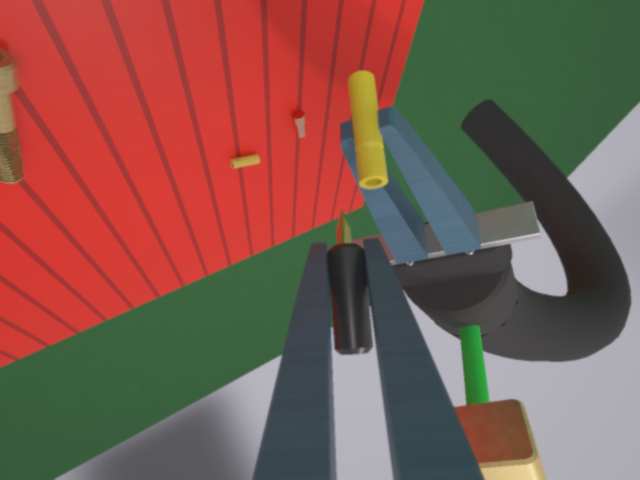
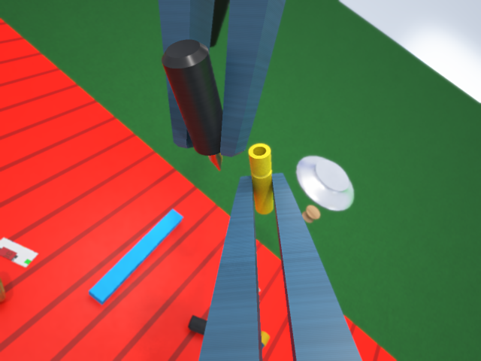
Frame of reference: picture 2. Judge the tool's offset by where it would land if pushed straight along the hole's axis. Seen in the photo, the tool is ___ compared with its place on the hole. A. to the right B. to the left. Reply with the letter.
B
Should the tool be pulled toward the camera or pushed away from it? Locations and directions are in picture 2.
pushed
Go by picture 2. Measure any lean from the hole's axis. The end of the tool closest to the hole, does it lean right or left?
It leans right.
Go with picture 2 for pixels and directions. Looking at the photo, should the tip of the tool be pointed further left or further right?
It should be pointed further left.
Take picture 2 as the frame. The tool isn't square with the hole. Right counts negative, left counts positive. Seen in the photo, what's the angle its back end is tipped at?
2°
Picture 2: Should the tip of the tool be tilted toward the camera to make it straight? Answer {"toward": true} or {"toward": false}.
{"toward": true}
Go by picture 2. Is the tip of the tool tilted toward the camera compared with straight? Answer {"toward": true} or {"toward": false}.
{"toward": false}
